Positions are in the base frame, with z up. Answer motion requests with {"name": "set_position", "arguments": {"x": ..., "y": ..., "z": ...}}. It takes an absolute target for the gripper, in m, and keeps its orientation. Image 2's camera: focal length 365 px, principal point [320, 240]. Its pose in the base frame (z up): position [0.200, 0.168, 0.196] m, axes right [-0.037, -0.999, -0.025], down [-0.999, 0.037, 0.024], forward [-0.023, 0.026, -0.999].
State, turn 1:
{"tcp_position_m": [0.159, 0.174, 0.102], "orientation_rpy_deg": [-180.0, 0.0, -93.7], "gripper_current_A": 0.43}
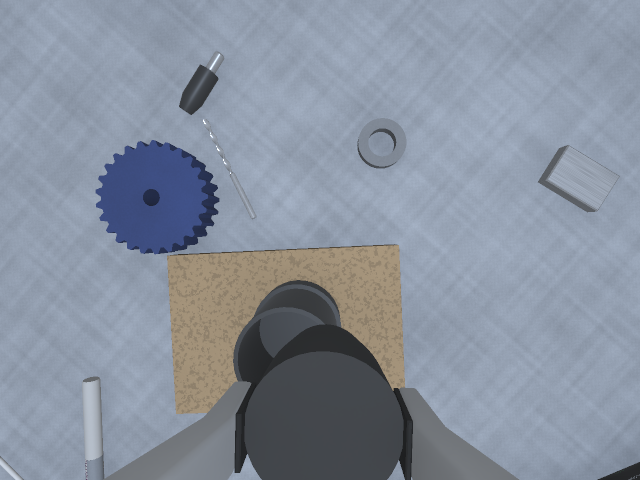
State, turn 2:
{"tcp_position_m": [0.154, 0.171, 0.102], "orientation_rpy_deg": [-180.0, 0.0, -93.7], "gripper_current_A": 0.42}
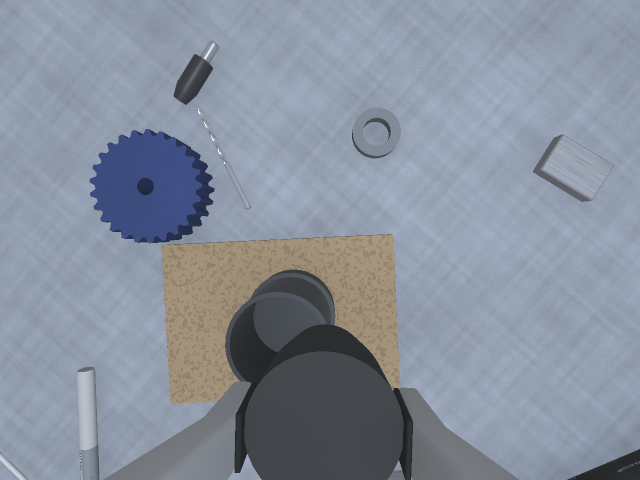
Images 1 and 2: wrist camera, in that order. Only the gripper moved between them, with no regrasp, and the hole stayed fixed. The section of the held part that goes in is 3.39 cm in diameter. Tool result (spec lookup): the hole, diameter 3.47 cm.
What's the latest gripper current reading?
0.42 A
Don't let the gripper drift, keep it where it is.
{"name": "set_position", "arguments": {"x": 0.154, "y": 0.171, "z": 0.102}}
